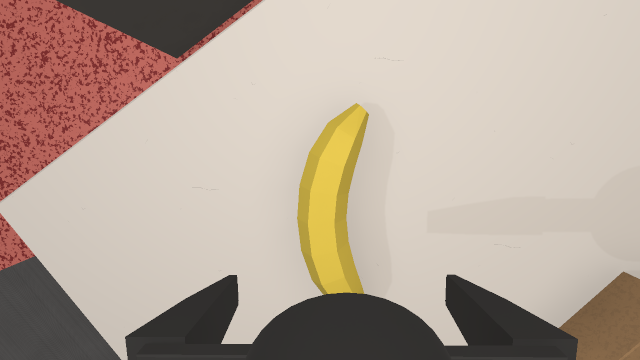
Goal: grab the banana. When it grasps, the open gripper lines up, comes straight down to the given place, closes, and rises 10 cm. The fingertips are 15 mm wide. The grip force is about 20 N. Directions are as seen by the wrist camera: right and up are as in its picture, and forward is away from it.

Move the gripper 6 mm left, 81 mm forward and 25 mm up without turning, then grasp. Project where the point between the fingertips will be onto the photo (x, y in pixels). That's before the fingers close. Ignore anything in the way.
(325, 217)

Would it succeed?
Yes.

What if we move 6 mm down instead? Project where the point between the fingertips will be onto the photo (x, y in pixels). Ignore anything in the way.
(340, 302)

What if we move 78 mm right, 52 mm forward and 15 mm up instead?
(454, 239)
